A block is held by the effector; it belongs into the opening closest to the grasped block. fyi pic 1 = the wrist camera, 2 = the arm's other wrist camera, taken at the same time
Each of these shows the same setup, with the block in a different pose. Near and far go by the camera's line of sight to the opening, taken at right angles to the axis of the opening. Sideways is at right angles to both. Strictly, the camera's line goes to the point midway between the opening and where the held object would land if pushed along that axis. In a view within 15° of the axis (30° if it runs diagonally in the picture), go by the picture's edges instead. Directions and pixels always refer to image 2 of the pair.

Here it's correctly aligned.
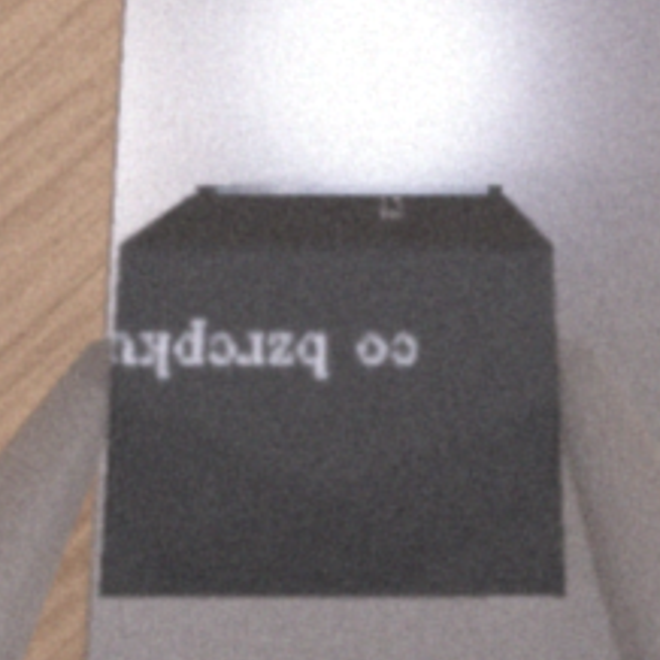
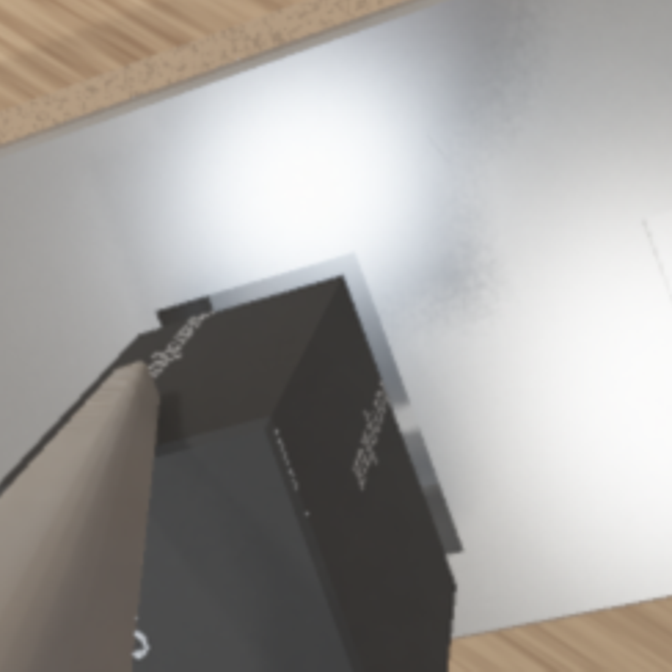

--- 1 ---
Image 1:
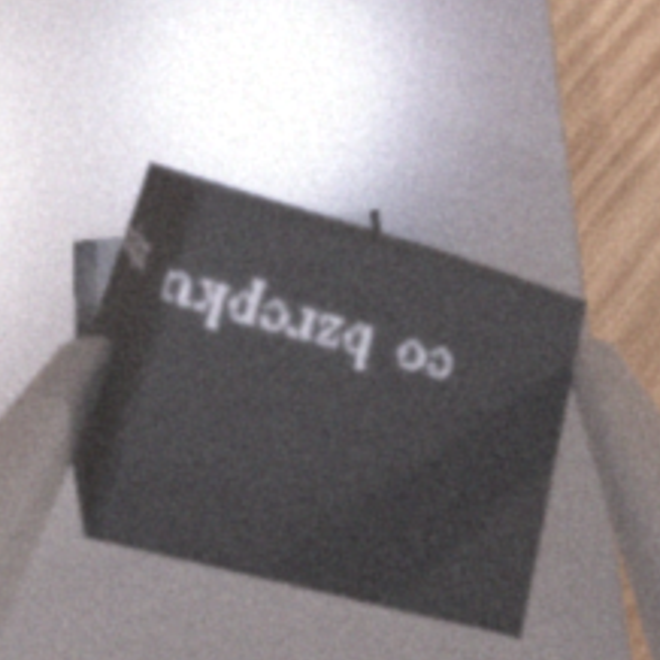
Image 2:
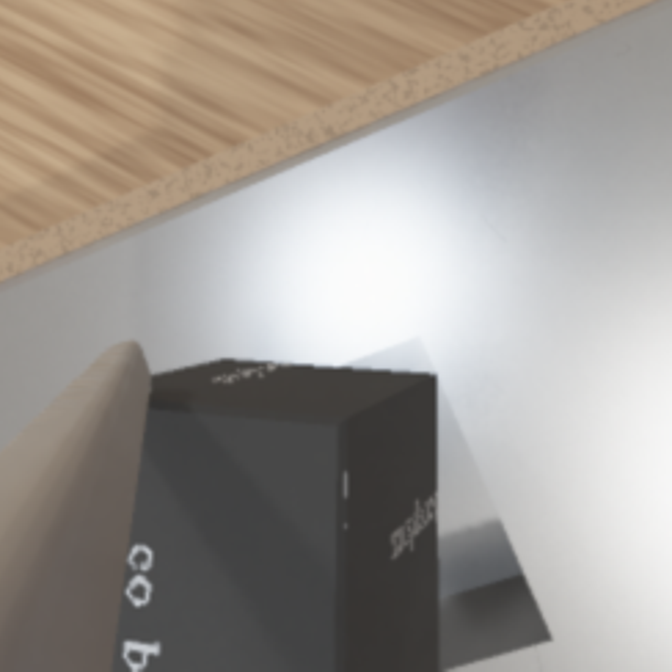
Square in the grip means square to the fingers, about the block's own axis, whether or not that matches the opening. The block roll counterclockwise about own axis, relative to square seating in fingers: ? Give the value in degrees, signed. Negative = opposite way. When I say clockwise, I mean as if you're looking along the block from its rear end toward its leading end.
-17
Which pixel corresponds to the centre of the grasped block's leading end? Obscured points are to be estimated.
(326, 534)
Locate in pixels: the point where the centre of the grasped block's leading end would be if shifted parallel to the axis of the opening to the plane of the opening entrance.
(343, 496)

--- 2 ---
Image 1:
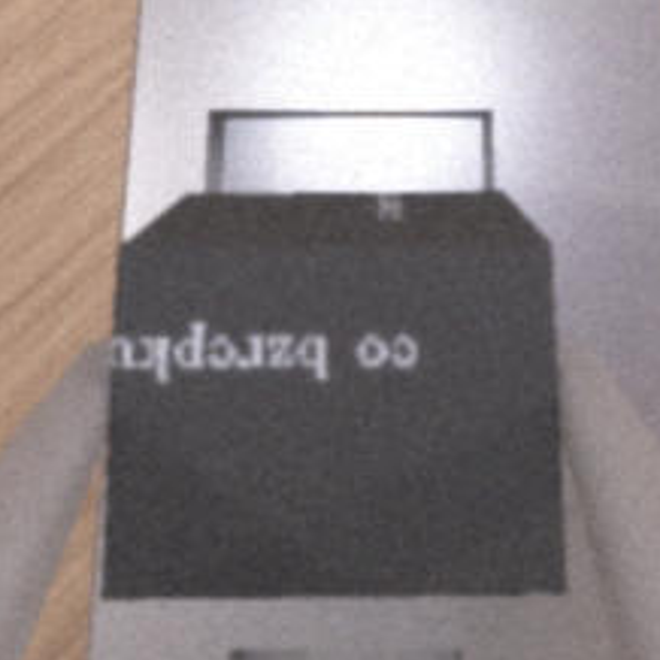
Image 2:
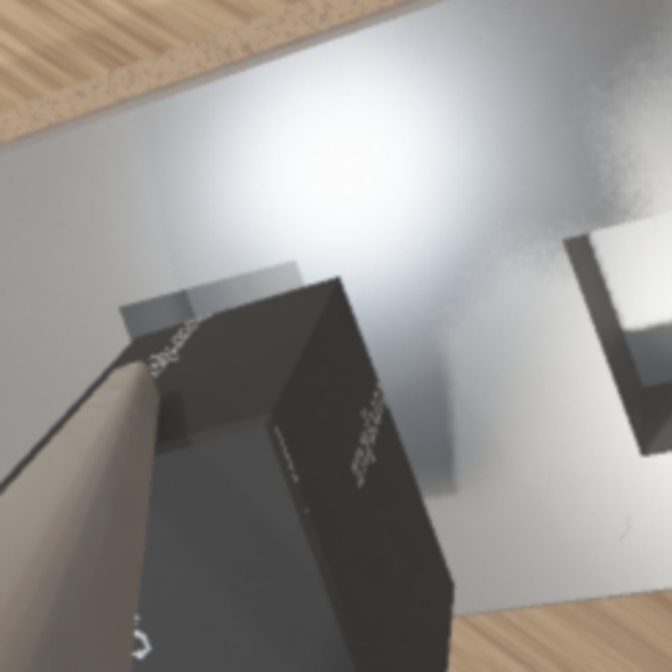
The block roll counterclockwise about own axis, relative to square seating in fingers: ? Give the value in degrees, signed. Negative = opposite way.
0
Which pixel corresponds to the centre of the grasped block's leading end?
(292, 455)
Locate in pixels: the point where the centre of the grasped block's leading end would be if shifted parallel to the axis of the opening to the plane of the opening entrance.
(322, 408)

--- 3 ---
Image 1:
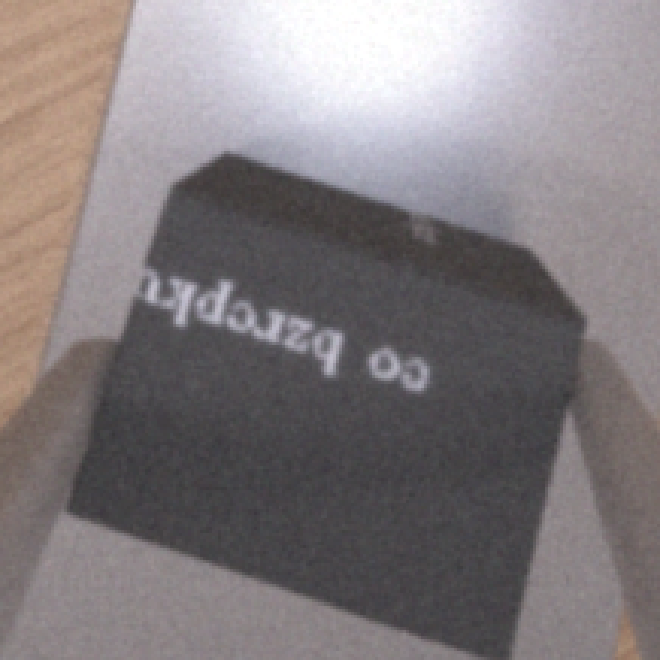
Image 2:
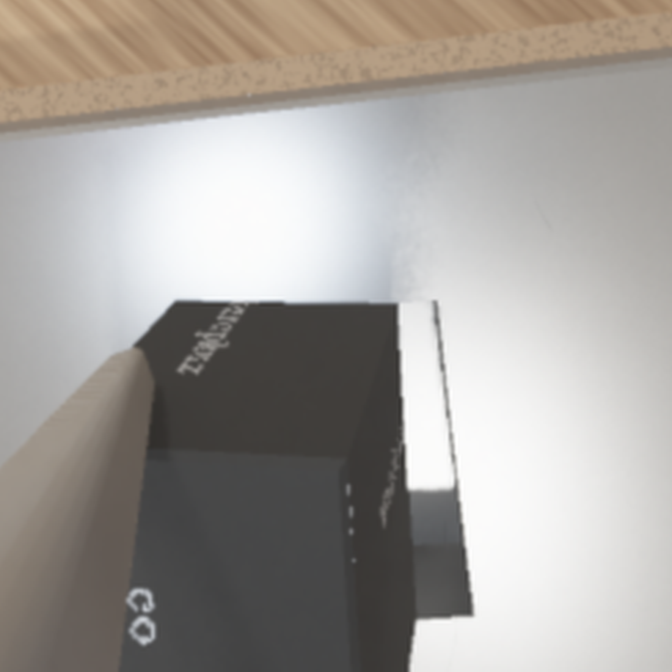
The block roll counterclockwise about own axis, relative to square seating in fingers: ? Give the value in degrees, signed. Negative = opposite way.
-17
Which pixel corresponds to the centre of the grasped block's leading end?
(295, 455)
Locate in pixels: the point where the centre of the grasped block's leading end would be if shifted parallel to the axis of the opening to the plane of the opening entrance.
(298, 438)
